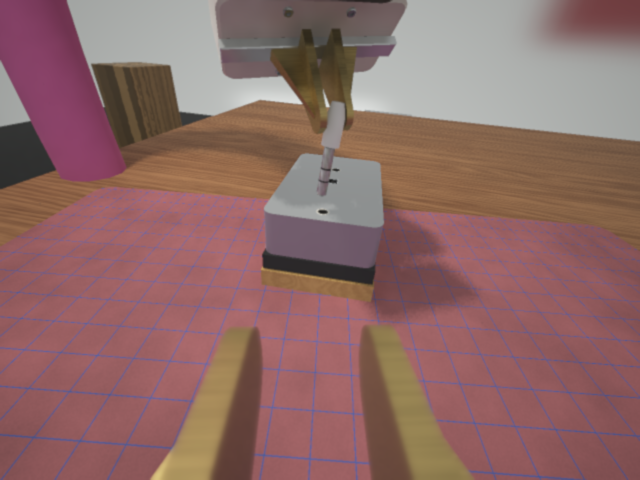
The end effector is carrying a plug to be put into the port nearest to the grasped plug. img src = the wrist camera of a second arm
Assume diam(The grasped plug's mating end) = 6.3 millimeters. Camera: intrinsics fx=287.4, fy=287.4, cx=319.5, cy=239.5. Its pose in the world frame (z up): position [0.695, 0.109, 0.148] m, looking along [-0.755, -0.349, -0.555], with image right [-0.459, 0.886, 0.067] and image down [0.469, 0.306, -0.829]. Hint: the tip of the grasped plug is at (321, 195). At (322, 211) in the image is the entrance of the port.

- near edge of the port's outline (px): (322, 214)
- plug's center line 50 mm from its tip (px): (337, 108)
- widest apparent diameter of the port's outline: 11 px
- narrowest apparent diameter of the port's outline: 5 px
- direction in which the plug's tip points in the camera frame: [-0.17, 0.86, 0.48]
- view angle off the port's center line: 62°
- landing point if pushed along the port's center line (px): (319, 212)
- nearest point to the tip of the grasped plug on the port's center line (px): (324, 194)
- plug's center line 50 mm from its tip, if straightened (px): (327, 107)

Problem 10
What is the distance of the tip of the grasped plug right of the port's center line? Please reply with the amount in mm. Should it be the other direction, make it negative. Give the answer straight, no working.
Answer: -2

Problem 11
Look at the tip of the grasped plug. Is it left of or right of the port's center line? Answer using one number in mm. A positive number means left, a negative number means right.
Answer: 2

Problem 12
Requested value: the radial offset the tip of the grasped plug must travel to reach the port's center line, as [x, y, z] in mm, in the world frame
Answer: [-1.5, 1.5, 0.0]

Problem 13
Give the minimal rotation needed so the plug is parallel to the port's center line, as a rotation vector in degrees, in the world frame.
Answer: [3, 7, 0]

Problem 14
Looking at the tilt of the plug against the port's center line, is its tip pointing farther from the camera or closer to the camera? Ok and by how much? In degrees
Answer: closer, 5°

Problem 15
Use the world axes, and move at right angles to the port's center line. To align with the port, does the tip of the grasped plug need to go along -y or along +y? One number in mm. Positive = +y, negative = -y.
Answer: 1

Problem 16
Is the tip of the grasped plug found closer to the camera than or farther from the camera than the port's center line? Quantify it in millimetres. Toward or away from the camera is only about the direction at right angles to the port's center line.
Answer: closer, 1 mm
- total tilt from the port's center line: 8°
